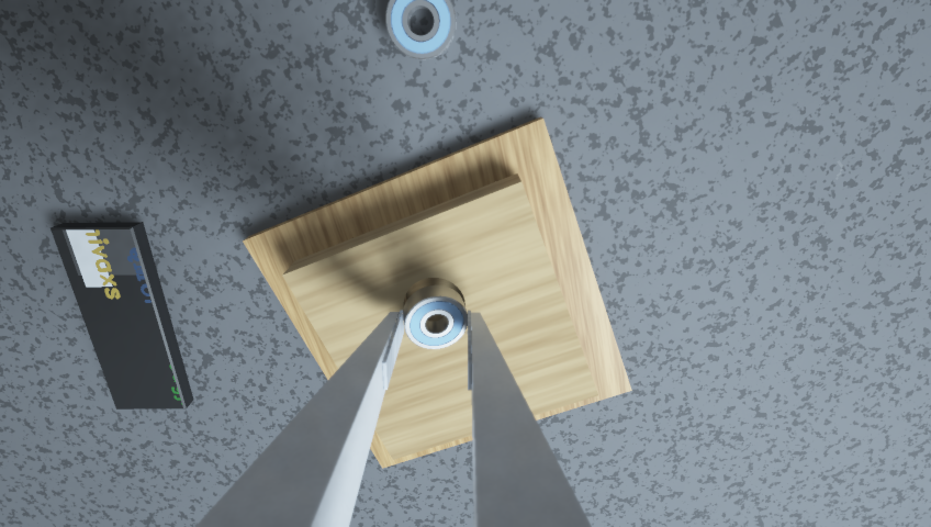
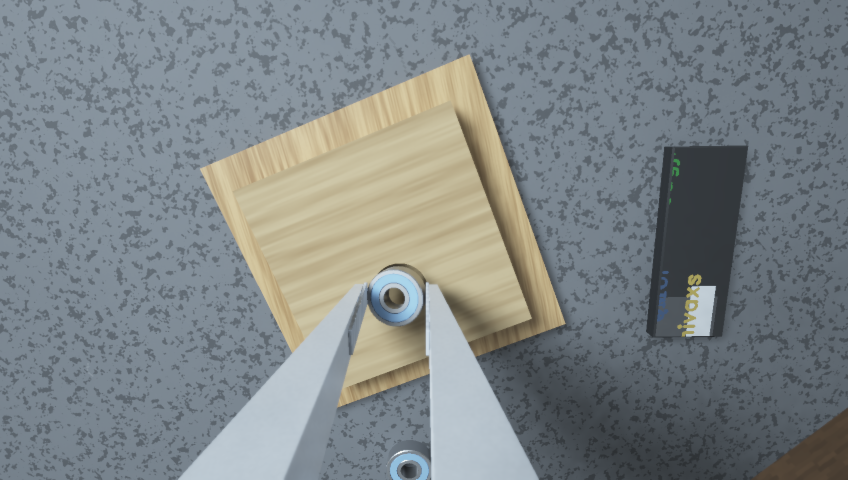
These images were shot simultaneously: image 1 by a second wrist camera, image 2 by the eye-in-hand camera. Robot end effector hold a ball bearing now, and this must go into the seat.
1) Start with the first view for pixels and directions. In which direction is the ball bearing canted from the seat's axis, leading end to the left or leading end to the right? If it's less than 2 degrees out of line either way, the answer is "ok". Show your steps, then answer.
Leading end at (434, 311)
10 mm back along its center line: (438, 330)
If it were straight, that would be at (432, 328)
The difference has a component of 6.9 px to the right
At about 3.45 px/mm, that's 6.9 / 3.45 = 2.0 mm
Its back end leans asin(2.0 / 10) = 12° that way, so its leading end points to the left
=> left
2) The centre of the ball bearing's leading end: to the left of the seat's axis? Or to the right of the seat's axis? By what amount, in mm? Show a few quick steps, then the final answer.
Leading end at (434, 311), seat at (434, 305)
Gap along the axis ≈ 3.9 mm
Pushed straight in, it lands at (434, 305)
Its miss has a component of 0.4 px to the right
Scale that way ≈ 3.16 px/mm
Offset = 0.4 / 3.16 = 0.1 mm
=> 0.1 mm right
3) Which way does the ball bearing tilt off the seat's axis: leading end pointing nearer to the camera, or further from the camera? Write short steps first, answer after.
Leading end at (434, 311)
10 mm back along its center line: (438, 330)
If it were straight, that would be at (432, 328)
The difference has a component of 2.4 px further from the camera
At about 3.0 px/mm, that's 2.4 / 3.0 = 0.8 mm
Its back end leans asin(0.8 / 10) = 5° that way, so its leading end points nearer to the camera
=> nearer
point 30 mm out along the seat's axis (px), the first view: (427, 359)
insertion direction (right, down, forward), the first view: [0.00, -0.38, 0.92]
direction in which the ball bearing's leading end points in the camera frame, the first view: [-0.18, -0.47, 0.86]
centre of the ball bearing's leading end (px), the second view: (399, 293)
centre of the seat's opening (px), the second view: (400, 290)
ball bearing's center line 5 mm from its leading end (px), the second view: (395, 297)
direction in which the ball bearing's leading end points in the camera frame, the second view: [0.19, -0.09, 0.98]
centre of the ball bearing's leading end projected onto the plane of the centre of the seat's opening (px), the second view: (399, 290)
